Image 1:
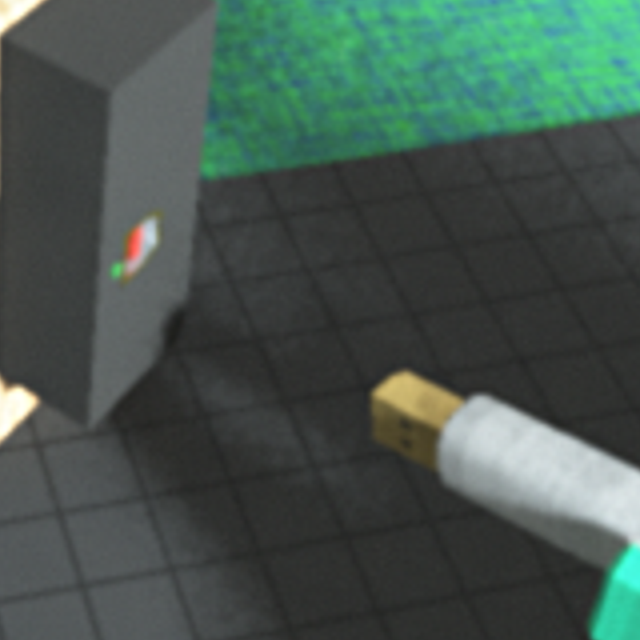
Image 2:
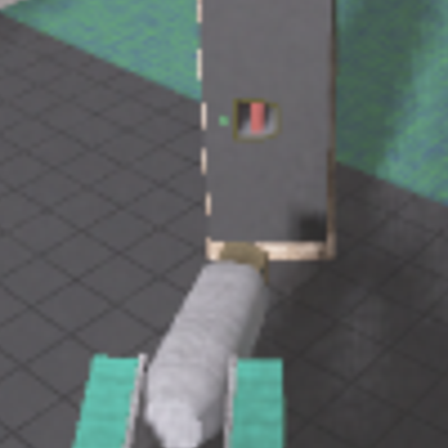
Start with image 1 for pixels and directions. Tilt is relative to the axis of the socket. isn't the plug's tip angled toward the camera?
no
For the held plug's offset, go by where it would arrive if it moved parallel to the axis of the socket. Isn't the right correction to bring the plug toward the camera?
Yes
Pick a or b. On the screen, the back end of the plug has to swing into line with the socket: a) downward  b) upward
a
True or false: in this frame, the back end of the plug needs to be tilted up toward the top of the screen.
False
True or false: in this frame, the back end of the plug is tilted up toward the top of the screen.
True
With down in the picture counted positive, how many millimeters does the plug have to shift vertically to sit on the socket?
-2.8 mm
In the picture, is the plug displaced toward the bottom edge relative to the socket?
Yes
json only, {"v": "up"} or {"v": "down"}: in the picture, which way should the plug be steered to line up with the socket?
{"v": "up"}
